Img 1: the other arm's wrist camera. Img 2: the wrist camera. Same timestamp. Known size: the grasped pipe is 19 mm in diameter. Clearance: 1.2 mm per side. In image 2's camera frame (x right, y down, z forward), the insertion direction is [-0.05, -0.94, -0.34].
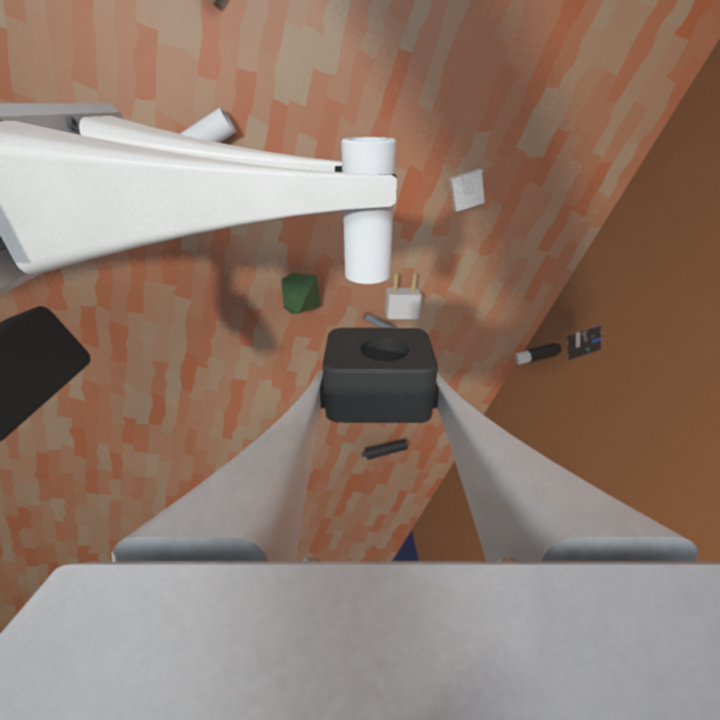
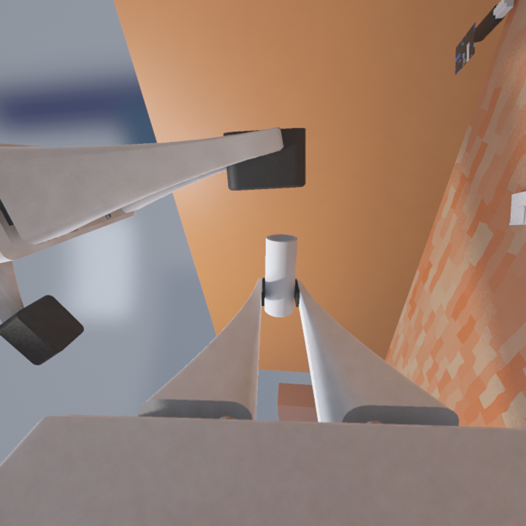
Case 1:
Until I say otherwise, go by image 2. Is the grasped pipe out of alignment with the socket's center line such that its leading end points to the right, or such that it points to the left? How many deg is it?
right, 3.9°

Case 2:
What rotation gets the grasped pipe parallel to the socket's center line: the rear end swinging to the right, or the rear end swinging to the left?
right

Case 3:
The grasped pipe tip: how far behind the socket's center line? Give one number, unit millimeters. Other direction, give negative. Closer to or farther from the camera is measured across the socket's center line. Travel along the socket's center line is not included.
-7.7

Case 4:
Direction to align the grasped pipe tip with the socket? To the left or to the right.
left
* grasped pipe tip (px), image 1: (367, 274)
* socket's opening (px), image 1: (384, 348)
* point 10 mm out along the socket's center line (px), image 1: (385, 328)
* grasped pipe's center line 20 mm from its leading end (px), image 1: (368, 225)
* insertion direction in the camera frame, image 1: [0.00, 0.86, 0.51]
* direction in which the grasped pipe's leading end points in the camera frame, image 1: [0.00, 0.82, 0.57]
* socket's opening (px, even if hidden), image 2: (263, 185)
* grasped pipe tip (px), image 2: (281, 237)
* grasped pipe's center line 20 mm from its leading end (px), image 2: (280, 269)
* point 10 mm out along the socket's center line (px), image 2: (264, 202)
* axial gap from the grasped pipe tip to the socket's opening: 30.3 mm
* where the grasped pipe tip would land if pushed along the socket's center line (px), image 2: (280, 185)
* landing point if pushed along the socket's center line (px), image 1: (367, 338)

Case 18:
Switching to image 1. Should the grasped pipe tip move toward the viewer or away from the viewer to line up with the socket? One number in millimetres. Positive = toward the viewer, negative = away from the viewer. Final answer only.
+9.4

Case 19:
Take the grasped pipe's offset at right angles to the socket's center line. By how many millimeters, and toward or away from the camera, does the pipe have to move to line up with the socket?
9.4 mm toward the camera.
